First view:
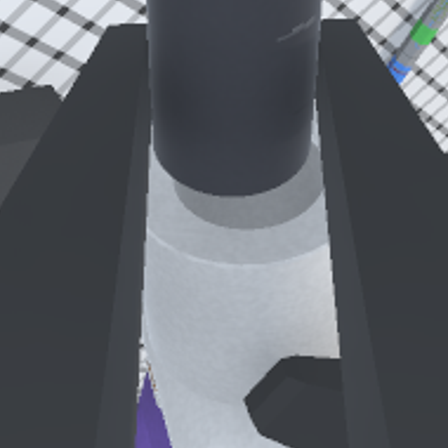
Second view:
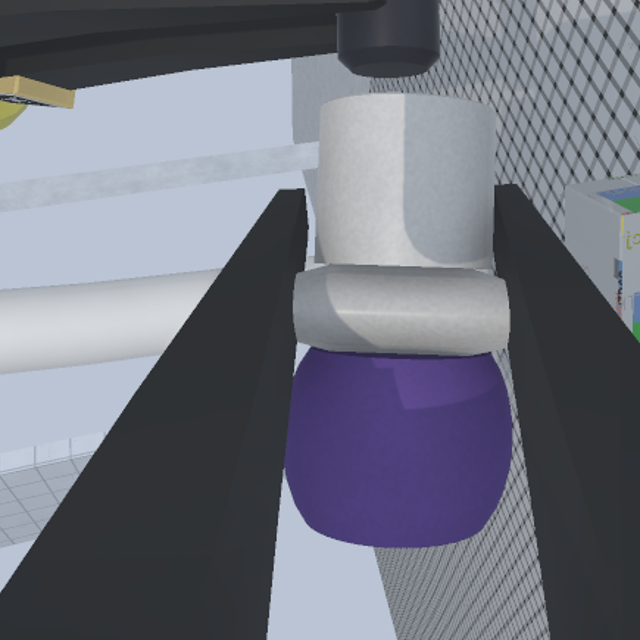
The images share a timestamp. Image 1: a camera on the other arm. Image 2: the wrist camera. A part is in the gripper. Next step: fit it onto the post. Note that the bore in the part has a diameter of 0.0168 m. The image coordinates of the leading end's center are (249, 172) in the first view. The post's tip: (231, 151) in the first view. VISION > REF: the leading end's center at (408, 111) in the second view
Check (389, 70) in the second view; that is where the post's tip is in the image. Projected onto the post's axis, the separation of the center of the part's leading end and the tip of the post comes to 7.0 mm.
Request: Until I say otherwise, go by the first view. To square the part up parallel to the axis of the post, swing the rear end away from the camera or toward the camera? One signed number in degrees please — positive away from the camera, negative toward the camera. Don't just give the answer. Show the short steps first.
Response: Leading end at (249, 172)
50 mm back along its center line: (265, 438)
If it were straight, that would be at (241, 426)
The difference has a component of 12.4 px toward the camera
At about 6.56 px/mm, that's 12.4 / 6.56 = 1.9 mm
Its rear end leans asin(1.9 / 50) = 2° that way, so its leading end points away from the camera
Answer: 2
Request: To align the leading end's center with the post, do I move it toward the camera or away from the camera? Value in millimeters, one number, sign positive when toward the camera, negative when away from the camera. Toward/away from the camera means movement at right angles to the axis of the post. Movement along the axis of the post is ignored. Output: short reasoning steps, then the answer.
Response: The first view: leading end at (249, 172), post at (231, 151)
The second view: leading end at (408, 111), post at (389, 70)
Let g be the gap along the axis, d the offset away from the first view's camera, and s the offset to the right in the first view
s ≈ 2.0 mm
In the first view it looks 2.3 mm out along the axis: 0.7 g - 0.72 d + 0.01 s = 2.3
In the second view it looks 2.8 mm across the axis (right is positive): 0.95 d - 0.32 s = 2.8
Solving: g = 7.0 mm, d = 3.6 mm
Answer: 3.6
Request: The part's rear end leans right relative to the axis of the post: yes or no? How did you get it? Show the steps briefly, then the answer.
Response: Leading end at (249, 172)
50 mm back along its center line: (265, 438)
If it were straight, that would be at (241, 426)
The difference has a component of 24.1 px right
At about 7.42 px/mm, that's 24.1 / 7.42 = 3.2 mm
Its rear end leans asin(3.2 / 50) = 4° that way, so its leading end points left
Answer: yes
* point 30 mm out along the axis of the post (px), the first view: (228, 327)
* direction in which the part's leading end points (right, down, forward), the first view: [-0.05, -0.77, -0.64]
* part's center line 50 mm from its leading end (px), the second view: (397, 441)
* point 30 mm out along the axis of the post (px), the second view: (393, 261)
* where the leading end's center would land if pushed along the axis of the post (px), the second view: (407, 66)
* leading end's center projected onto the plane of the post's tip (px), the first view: (251, 127)
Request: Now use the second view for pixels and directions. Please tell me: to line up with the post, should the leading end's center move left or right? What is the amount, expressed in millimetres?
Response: left, 2.9 mm
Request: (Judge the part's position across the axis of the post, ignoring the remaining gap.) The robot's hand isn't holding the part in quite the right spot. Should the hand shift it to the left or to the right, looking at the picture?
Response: It should shift it to the left.
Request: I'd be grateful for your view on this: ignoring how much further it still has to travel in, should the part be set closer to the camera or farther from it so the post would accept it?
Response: farther
